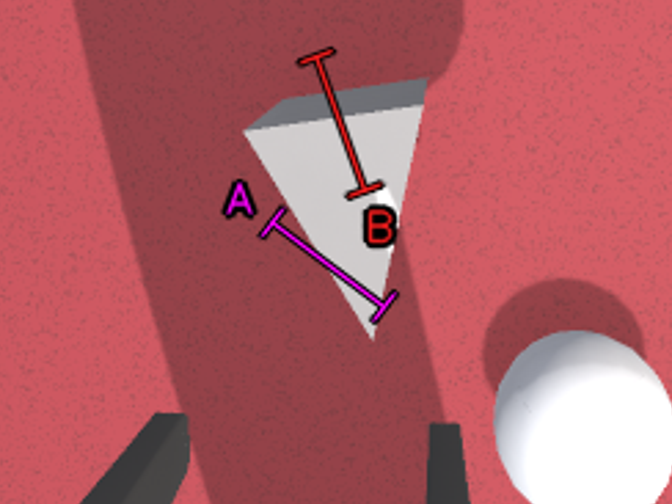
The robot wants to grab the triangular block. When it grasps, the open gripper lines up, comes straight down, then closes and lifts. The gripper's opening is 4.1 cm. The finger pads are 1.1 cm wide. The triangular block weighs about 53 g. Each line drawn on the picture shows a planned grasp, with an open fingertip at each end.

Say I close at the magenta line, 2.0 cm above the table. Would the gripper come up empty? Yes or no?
No
